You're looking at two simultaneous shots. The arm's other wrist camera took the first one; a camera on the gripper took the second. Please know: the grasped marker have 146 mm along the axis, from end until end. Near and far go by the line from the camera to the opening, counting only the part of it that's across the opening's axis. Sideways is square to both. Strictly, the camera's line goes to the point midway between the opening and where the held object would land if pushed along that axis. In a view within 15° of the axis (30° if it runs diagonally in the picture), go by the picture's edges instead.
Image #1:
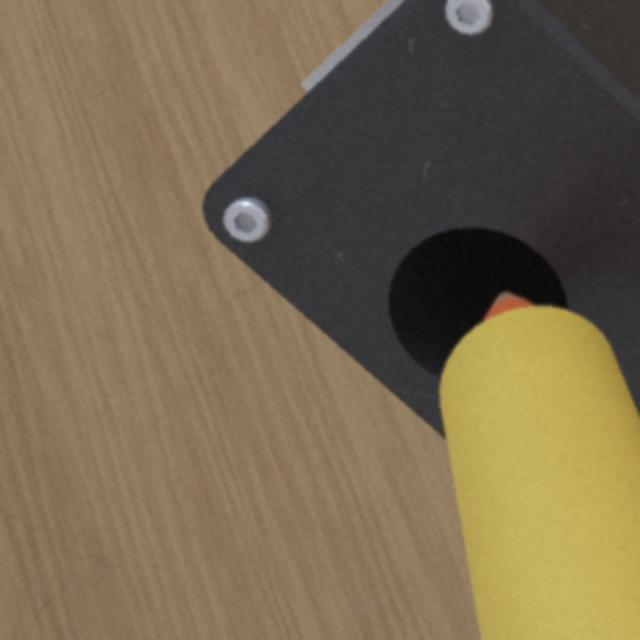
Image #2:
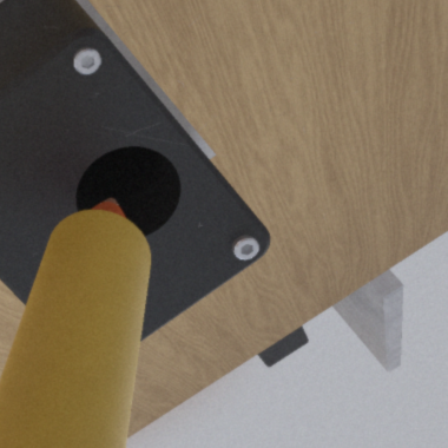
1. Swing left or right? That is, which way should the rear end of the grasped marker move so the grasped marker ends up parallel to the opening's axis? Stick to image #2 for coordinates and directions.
right

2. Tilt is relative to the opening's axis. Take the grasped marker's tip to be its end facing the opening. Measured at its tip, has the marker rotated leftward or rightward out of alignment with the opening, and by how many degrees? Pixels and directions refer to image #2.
Rightward, 17°
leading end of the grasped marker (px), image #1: (505,299)
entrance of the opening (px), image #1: (478,309)
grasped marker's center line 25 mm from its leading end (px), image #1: (535,402)
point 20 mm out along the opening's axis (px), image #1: (429,397)
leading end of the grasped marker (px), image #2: (111,202)
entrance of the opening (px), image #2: (128,194)
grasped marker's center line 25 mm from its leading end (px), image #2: (95,265)
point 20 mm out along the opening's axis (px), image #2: (158,245)
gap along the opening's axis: 0 mm
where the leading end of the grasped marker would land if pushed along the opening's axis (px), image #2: (110,201)
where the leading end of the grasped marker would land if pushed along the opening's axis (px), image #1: (506,298)

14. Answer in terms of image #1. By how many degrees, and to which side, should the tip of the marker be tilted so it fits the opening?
17° to the right

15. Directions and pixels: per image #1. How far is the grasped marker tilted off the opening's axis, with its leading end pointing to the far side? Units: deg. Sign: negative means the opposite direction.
10

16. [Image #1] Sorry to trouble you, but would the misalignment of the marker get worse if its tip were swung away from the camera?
Yes
